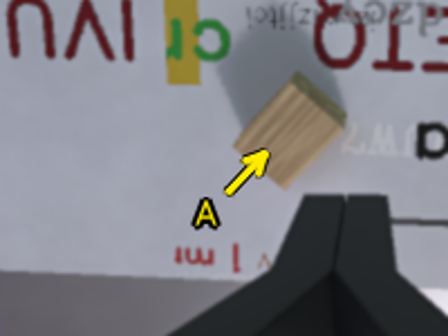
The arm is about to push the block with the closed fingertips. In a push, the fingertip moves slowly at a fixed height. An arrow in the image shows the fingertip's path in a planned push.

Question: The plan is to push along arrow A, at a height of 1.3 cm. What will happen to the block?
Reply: It slides along with almost no turn.
